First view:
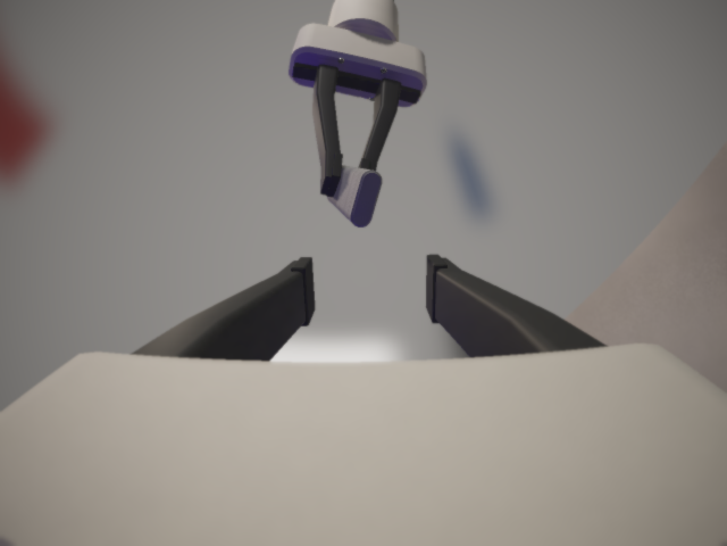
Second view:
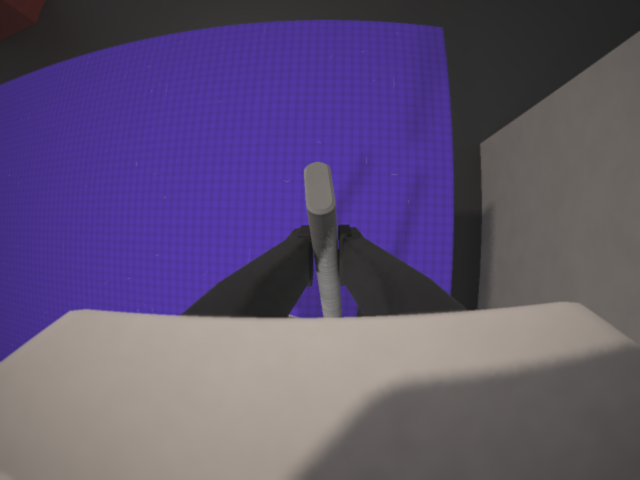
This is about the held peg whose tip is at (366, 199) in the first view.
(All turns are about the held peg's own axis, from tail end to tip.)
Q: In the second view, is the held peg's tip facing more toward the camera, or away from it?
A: away
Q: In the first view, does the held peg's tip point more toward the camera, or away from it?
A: toward
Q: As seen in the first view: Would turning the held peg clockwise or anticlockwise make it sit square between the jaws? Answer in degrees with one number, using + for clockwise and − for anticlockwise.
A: -4.4
